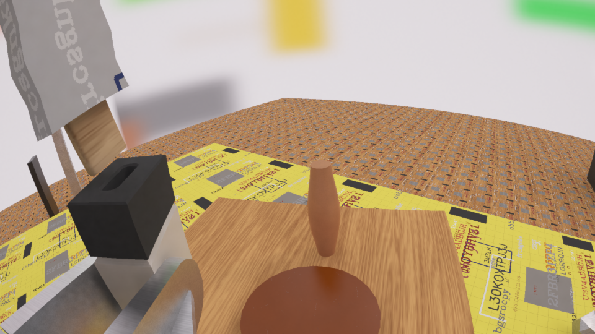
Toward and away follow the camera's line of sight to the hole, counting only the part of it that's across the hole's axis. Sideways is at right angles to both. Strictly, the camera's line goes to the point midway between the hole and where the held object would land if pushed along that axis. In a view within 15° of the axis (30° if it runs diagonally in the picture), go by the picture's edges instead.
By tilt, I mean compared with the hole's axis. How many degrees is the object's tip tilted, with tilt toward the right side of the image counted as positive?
15°
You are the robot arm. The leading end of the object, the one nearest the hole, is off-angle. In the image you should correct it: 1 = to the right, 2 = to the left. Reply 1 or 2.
2
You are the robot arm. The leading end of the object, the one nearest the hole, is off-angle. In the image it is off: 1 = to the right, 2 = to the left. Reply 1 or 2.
1
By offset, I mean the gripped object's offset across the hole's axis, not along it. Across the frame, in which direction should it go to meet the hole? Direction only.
right
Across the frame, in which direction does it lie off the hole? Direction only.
left
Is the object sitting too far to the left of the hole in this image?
Yes
